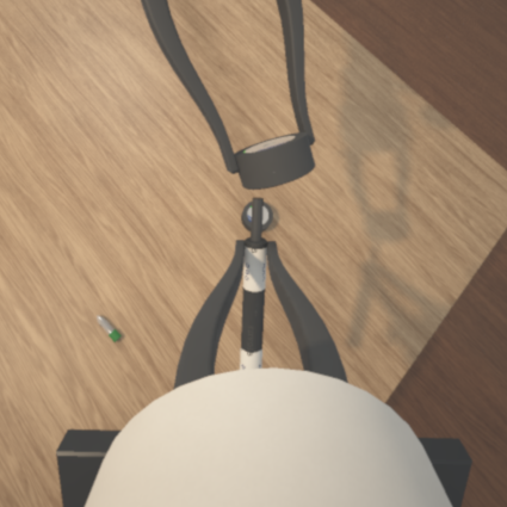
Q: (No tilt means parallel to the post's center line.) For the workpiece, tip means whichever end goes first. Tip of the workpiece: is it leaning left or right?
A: Right.
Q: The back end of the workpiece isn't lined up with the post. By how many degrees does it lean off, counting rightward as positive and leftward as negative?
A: -19°
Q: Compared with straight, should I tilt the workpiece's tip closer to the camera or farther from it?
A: Closer to the camera.
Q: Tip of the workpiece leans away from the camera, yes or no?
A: Yes
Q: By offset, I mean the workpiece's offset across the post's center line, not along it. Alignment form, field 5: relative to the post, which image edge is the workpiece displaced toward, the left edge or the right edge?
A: Right edge
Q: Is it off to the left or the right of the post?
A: right
